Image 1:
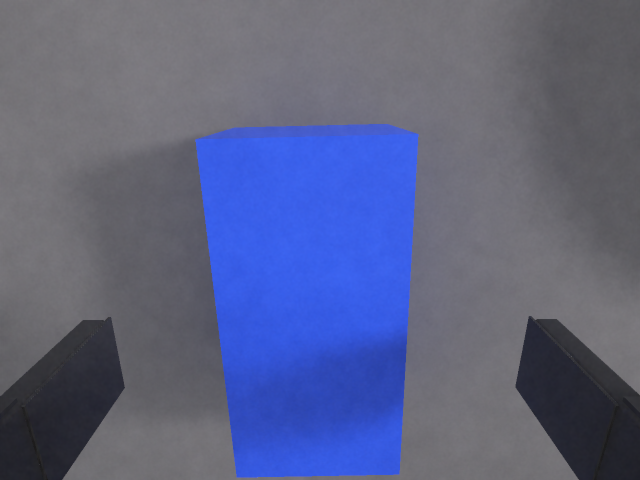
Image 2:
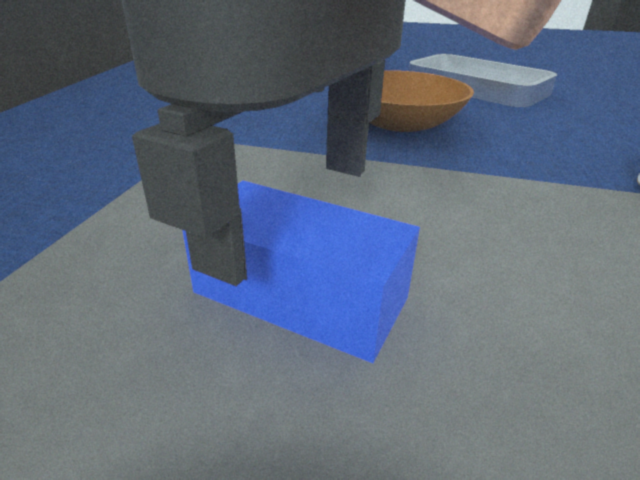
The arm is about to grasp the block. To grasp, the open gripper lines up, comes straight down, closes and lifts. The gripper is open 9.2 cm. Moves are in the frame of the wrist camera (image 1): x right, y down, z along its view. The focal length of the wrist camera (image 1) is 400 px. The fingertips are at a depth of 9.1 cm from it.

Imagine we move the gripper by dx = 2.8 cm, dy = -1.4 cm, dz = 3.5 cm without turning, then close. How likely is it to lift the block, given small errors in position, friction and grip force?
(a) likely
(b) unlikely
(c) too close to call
b
